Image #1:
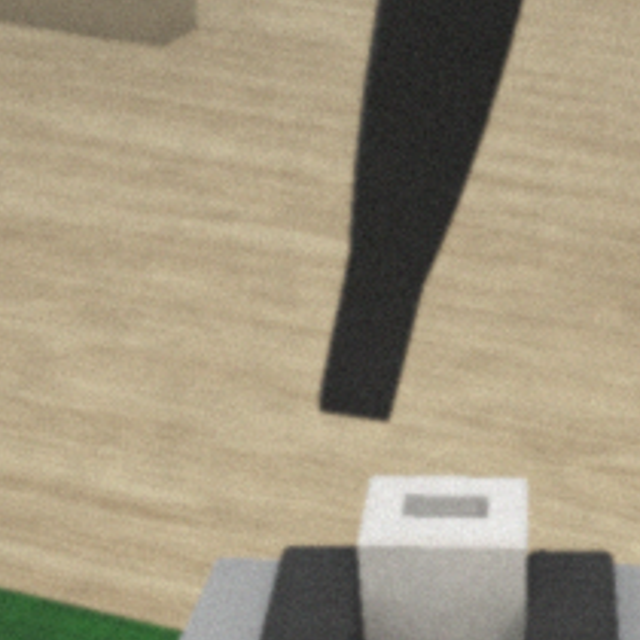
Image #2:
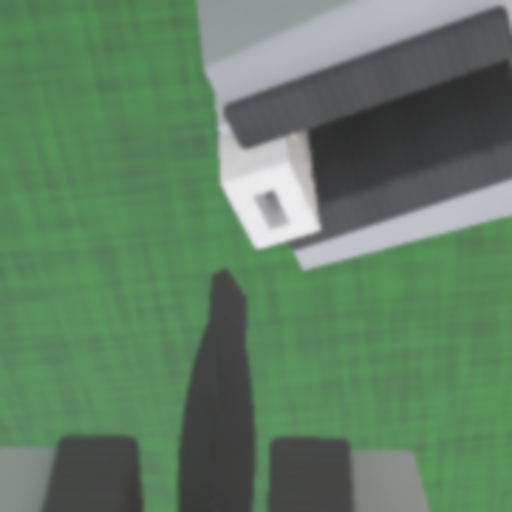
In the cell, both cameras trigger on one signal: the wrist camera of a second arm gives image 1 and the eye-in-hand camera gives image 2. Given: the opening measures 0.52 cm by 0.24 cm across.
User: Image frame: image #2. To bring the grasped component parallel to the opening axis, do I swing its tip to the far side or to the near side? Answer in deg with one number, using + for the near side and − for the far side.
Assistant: 14

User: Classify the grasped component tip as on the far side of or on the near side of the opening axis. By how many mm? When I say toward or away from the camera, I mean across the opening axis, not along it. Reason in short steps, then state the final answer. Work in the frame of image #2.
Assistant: Image #2: tip at (230,285), opening at (271,210)
Image #1: tip at (353,410), opening at (445,506)
Let g be the gap along the axis, d the offset away from image #2's camera, and s the offset to the right in image #2
s ≈ -4.9 mm
In image #2 it looks 7.4 mm out along the axis: 0.68 g + 0.74 d + 0.02 s = 7.4
In image #1 it looks -5.7 mm across the axis (right is positive): -0.93 d - 0.37 s = -5.7
Solving: g = 2.2 mm, d = 8.1 mm
Final answer: 8.1 mm to the far side

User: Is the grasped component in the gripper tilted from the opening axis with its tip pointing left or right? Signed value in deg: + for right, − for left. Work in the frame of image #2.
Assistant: 4

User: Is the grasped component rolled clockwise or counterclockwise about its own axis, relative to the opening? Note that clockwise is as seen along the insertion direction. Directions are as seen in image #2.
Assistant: Counterclockwise
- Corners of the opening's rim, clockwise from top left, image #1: (404,494), (489,495), (488,518), (400,517)
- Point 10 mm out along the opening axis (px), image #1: (441,360)
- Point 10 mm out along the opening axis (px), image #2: (278,280)
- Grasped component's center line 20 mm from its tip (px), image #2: (222,401)
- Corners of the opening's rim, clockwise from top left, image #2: (251,195), (274,188), (291,223), (269,230)
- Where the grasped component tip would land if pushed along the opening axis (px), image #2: (229,269)
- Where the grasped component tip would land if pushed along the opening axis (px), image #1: (355,441)

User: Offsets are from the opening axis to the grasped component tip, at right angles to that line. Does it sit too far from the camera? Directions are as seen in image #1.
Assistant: Yes.
